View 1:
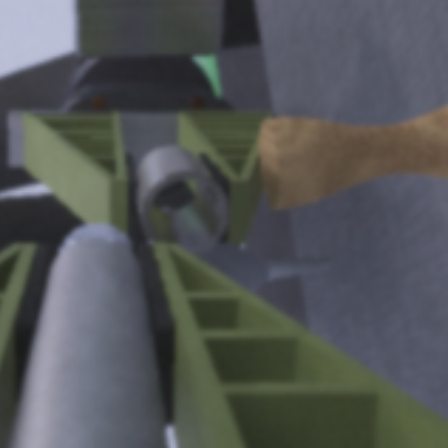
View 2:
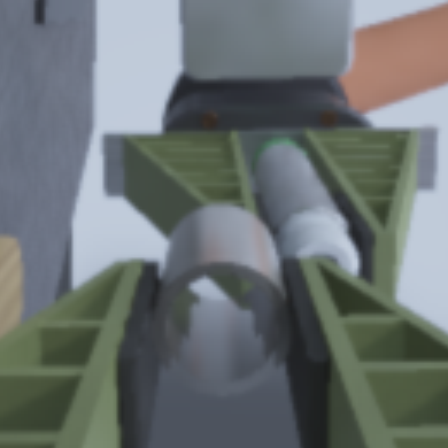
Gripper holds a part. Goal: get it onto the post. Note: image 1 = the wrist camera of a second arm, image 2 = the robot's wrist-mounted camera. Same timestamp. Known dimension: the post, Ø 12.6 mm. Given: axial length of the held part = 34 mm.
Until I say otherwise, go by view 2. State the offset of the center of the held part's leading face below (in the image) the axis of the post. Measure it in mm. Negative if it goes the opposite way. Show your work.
Leading end at [220, 257], post at [321, 271]
Gap along the axis ≈ 9.4 mm
Pushed straight on, it lands at [220, 243]
Its miss has a component of 28.3 px up in the image
Scale that way ≈ 6.17 px/mm
Offset = 28.3 / 6.17 = 4.6 mm
Answer: -4.6

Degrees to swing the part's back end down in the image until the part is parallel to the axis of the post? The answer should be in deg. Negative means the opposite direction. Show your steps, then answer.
Leading end at [220, 257]
30 mm back along its center line: [221, 319]
If it were straight, that would be at [221, 319]
The difference has a component of 0.0 px down in the image
At about 8.06 px/mm, that's 0.0 / 8.06 = 0.0 mm
Its back end leans asin(0.0 / 30) = 0° that way
Answer: 0
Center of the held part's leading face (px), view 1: [185, 214]
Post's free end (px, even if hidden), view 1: [97, 254]
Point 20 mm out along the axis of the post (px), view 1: [98, 227]
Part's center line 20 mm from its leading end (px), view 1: [176, 194]
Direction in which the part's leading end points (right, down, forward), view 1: [-0.01, 0.26, -0.96]
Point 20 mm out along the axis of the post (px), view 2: [336, 308]
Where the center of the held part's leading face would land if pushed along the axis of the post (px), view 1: [190, 226]

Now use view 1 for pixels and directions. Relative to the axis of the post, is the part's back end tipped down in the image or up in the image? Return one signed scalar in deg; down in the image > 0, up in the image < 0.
0

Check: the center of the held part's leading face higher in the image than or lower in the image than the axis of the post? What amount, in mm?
4.9 mm higher

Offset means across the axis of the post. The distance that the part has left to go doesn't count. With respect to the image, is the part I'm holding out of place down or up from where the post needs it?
up
